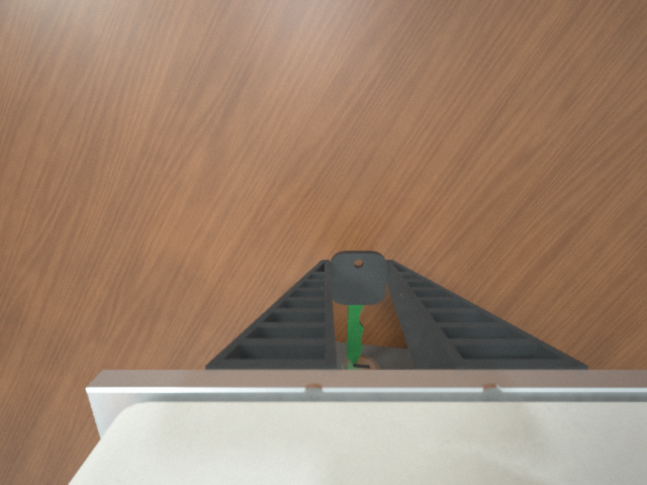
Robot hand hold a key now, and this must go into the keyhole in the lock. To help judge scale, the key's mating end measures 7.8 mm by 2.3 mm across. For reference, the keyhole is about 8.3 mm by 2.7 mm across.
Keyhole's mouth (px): (361, 366)
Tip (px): (354, 361)
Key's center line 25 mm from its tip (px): (356, 316)
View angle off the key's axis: 51 degrees
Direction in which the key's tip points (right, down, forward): [0.00, 0.95, 0.33]
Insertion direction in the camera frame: [-0.12, 0.95, 0.30]
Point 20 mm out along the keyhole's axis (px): (368, 329)

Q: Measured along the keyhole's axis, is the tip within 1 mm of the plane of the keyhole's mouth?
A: Yes
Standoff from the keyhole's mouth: 0.3 mm
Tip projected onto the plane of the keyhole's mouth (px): (354, 362)
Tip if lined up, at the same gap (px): (361, 365)
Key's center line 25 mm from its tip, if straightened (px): (362, 316)

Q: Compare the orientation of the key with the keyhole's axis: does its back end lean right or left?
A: Left

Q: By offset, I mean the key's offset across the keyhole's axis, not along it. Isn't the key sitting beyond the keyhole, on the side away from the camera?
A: Yes

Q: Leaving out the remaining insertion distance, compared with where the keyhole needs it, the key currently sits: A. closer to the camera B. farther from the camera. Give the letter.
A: B

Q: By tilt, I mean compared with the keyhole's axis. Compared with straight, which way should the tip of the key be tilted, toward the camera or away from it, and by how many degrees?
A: Toward the camera, 3°

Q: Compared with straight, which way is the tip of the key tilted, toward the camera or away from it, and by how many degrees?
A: Away from the camera, 3°
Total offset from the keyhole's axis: 4.0 mm
